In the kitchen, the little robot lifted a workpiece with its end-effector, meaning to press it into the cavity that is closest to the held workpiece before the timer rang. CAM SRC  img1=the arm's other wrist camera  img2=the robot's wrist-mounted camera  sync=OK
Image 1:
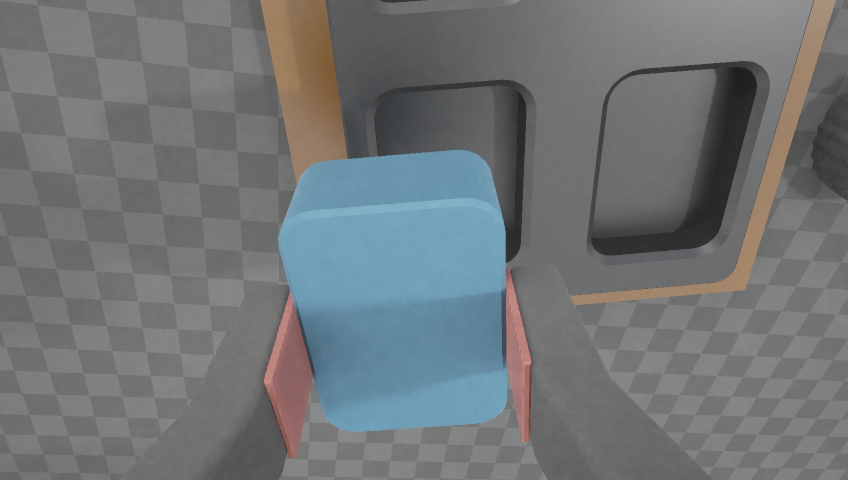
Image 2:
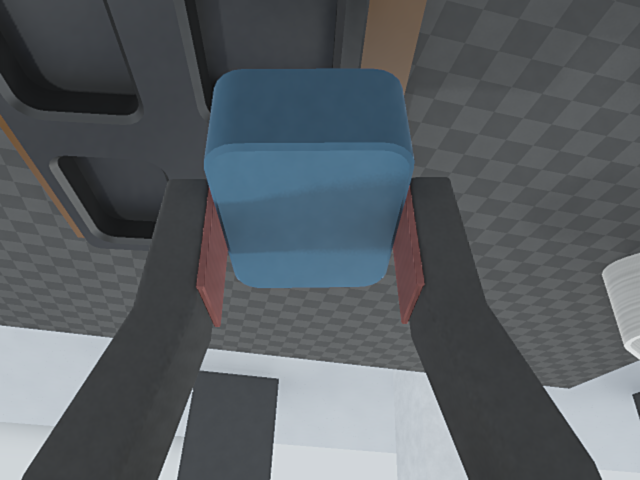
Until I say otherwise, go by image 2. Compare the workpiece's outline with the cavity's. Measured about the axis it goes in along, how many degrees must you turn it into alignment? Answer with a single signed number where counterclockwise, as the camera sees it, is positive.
-1.7 degrees

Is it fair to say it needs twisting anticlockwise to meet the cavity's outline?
No

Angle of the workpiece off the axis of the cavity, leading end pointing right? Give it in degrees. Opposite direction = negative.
-3.4

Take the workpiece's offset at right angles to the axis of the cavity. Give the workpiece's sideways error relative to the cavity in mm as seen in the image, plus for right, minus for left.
+14.1 mm

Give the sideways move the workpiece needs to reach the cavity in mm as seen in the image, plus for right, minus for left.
-14.1 mm

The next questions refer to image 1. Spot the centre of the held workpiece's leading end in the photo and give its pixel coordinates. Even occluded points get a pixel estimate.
[405, 268]

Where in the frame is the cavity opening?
[453, 191]

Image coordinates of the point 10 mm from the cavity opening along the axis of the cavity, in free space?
[458, 210]

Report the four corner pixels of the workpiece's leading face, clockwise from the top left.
[297, 165], [485, 149], [491, 351], [341, 362]

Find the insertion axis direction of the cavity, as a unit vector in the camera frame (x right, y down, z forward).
[-0.07, -0.54, 0.84]

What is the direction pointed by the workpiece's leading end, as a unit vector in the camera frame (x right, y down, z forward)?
[-0.01, -0.54, 0.84]

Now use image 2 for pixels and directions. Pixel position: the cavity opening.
[263, 56]

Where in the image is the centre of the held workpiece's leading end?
[309, 159]

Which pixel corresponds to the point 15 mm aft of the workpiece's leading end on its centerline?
[310, 213]

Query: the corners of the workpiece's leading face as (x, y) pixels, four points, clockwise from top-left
[214, 69], [401, 69], [373, 220], [246, 221]

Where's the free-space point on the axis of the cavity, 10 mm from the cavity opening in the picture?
[259, 81]

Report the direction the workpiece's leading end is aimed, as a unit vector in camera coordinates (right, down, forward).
[-0.02, -0.85, 0.53]

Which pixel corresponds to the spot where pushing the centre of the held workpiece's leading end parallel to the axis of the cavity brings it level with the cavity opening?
[316, 63]

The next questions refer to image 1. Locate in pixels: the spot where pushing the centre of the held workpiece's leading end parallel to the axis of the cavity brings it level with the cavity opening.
[399, 191]

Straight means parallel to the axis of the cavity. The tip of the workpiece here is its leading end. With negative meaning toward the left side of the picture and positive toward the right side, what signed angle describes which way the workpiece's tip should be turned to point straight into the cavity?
-3.3°

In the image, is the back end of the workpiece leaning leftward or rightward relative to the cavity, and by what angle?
Leftward, 3.3°
